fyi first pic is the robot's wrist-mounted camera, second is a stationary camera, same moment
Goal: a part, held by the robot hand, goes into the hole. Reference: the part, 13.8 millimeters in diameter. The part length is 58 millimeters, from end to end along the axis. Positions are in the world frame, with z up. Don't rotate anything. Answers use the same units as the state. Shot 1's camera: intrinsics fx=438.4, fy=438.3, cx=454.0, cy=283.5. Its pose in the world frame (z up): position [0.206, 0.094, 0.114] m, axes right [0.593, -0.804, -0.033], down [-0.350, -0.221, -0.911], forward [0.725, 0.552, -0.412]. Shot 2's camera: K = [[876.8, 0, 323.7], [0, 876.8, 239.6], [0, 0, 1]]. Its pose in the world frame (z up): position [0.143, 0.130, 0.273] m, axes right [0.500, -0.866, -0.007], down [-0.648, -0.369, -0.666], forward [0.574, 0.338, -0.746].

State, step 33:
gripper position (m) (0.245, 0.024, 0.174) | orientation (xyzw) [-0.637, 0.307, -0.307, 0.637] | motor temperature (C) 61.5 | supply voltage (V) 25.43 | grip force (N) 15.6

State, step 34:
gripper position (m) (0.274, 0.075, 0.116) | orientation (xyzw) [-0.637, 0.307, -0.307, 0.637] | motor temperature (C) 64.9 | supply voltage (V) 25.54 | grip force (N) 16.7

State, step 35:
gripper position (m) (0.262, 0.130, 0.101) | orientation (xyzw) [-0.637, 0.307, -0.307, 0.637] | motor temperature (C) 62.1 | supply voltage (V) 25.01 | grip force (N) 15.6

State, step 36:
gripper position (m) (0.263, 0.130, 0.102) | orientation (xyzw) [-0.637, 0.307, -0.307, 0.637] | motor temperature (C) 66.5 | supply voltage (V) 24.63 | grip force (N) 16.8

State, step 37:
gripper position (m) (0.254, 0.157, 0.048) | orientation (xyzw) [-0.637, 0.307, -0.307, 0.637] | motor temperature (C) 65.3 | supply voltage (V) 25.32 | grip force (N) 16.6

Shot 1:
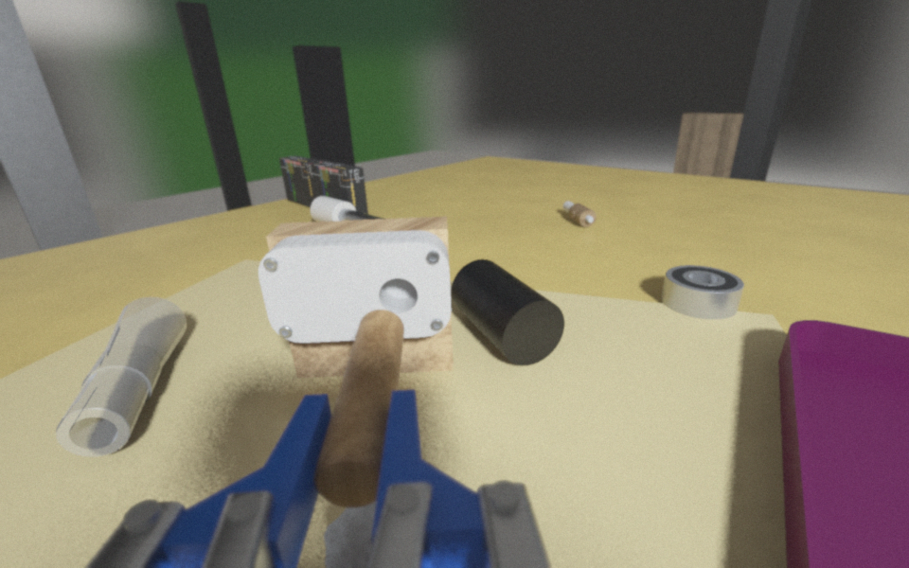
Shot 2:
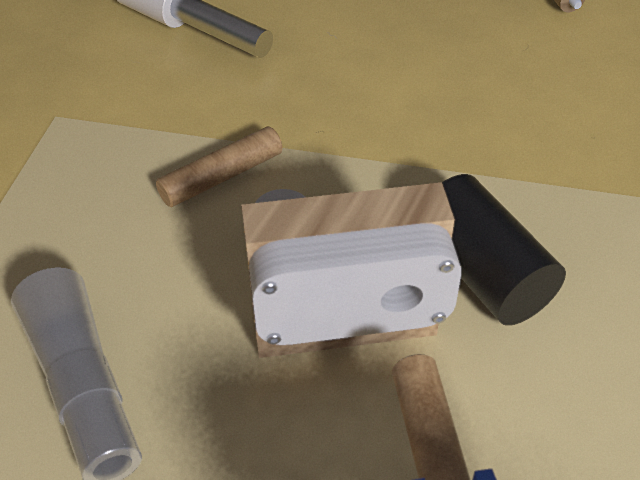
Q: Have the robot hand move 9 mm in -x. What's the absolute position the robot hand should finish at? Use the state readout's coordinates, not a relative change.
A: (0.245, 0.157, 0.048)

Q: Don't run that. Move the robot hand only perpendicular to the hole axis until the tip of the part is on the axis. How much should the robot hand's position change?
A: (0.002, -0.002, -0.003)
